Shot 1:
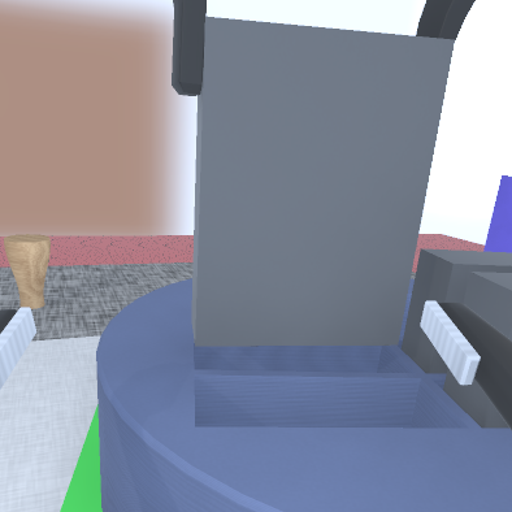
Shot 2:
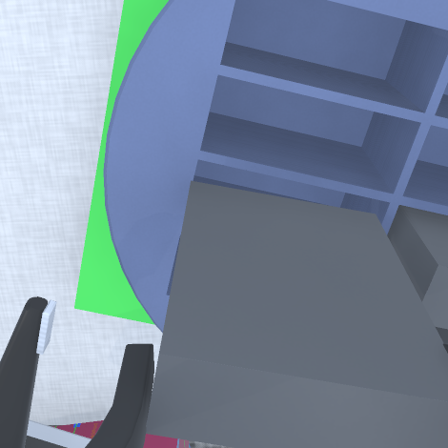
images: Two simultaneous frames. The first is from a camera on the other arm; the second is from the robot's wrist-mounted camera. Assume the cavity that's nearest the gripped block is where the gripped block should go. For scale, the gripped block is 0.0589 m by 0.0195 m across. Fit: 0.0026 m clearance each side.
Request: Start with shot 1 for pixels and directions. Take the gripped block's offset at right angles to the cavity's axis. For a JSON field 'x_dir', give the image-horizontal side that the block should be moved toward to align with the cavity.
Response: right

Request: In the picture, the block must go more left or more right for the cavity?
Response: More right

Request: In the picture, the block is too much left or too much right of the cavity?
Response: Too much left

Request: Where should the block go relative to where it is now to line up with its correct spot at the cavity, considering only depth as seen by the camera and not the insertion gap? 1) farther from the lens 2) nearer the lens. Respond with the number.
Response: 1

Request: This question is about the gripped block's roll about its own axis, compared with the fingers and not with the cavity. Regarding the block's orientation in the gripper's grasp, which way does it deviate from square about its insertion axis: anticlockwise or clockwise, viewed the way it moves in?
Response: Clockwise

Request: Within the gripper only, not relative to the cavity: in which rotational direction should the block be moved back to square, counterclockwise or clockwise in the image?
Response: Counterclockwise

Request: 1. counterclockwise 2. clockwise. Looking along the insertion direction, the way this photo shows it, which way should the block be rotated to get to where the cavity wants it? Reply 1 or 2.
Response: 2
